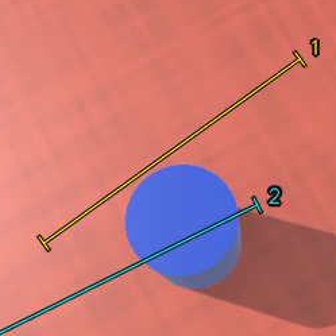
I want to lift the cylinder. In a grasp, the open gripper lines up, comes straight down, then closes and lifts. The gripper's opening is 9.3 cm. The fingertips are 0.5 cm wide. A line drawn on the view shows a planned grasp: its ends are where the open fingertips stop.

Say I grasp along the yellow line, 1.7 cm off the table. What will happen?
The fingers miss it, and close on air.
